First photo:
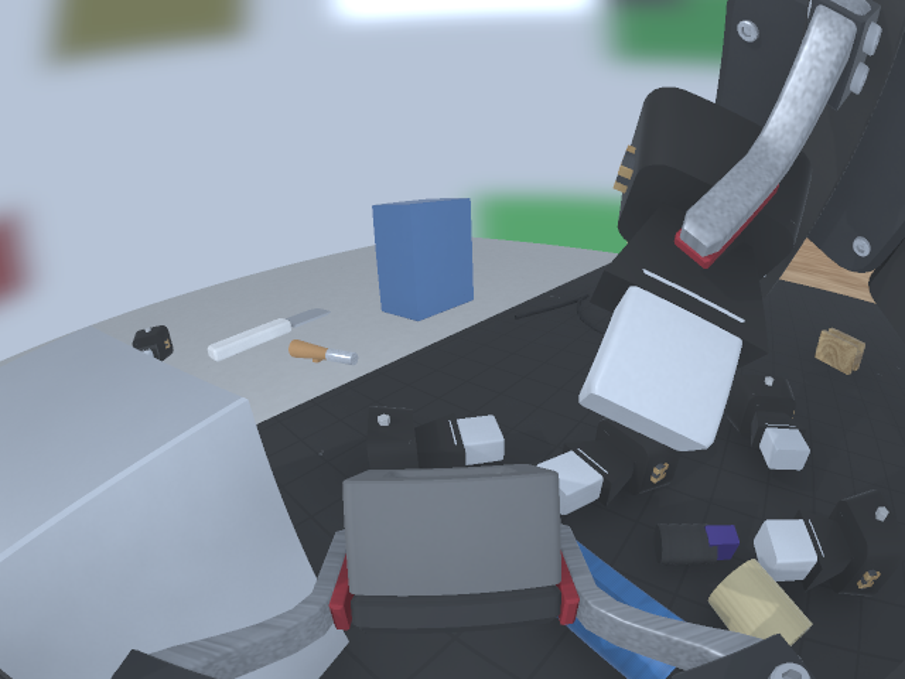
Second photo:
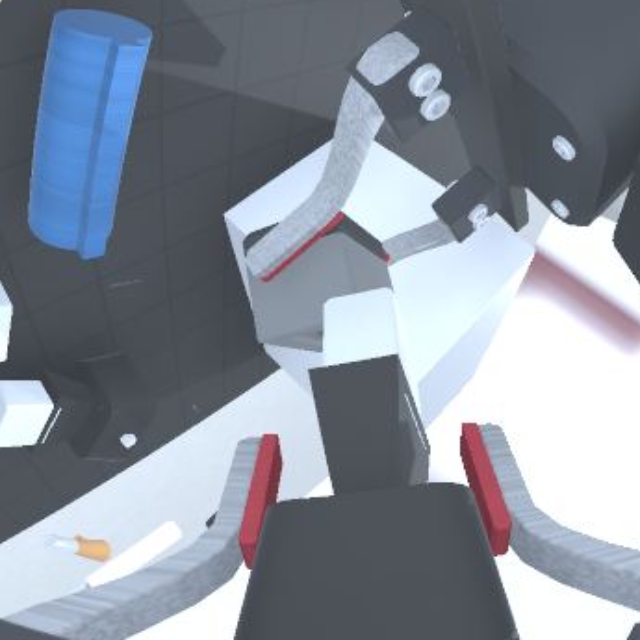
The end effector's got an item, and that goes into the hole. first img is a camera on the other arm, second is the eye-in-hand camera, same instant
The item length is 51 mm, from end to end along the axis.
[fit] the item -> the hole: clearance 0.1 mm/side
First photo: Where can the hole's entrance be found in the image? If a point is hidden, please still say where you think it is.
x=449, y=472

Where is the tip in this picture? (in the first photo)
x=641, y=425

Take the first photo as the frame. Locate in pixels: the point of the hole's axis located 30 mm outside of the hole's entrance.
x=442, y=296

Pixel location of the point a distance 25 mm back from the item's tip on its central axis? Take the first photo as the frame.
x=691, y=275

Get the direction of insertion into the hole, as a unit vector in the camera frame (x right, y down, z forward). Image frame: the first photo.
[0.04, 0.97, -0.24]

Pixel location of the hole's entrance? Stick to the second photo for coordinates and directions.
x=336, y=336

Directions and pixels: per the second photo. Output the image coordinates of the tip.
x=371, y=329

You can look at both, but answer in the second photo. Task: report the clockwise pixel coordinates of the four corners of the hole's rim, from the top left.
x=293, y=338, x=342, y=325, x=374, y=333, x=330, y=345

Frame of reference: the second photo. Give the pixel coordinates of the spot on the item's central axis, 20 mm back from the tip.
x=378, y=439

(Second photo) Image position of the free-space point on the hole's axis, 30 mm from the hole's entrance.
x=365, y=471

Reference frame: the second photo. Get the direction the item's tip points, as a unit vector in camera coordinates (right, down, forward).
[-0.03, -0.59, 0.81]

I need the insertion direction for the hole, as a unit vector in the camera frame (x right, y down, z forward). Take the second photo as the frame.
[-0.21, -0.88, 0.42]

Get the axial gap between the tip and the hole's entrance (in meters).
0.0054 m

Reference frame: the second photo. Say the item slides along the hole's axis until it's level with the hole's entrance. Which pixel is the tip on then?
x=363, y=297

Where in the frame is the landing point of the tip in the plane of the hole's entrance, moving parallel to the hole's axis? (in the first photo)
x=643, y=464

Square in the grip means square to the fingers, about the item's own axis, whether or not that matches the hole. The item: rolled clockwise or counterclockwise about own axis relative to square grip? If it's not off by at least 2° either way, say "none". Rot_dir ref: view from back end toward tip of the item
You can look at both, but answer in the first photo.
counterclockwise

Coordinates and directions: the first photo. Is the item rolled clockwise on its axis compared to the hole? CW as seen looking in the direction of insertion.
yes

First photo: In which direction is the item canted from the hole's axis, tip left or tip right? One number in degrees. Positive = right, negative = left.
-30

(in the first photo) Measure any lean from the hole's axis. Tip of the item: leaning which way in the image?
Left

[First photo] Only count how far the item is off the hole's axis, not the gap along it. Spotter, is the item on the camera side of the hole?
Yes

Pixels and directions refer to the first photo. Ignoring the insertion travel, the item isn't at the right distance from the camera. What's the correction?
Move it farther from the camera.

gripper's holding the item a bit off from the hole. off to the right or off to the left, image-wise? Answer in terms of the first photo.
to the right

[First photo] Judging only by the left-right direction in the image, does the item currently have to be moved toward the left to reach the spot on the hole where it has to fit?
Yes
